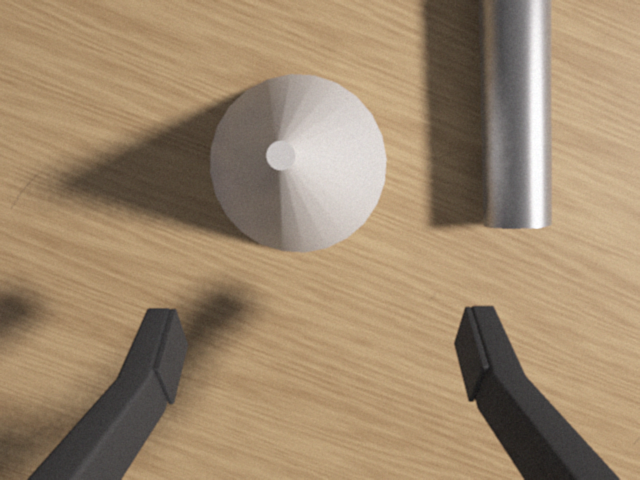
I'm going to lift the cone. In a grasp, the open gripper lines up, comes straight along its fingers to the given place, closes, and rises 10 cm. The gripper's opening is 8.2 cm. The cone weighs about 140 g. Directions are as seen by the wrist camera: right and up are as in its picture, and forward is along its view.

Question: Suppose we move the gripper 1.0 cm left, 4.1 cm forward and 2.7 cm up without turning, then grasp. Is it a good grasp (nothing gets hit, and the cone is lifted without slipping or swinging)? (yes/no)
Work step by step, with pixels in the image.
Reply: Open fingertips: [188, 236] and [402, 234]
Their height above the table: 2.7 cm
Way in: clear.
The fingers overlap it by 0.7 cm from their tips.
They meet a corner or a slope.
That's too steep for friction to hold.
Answer: no

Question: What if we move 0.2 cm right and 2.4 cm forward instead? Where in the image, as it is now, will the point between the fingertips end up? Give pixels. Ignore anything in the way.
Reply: [326, 313]

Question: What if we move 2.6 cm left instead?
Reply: [232, 326]
